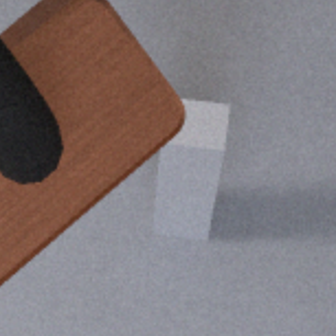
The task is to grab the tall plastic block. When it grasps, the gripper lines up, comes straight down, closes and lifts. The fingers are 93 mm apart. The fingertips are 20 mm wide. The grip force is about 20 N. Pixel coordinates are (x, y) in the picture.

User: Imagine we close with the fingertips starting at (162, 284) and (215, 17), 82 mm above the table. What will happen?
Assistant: It's held firmly, and lifts cleanly.
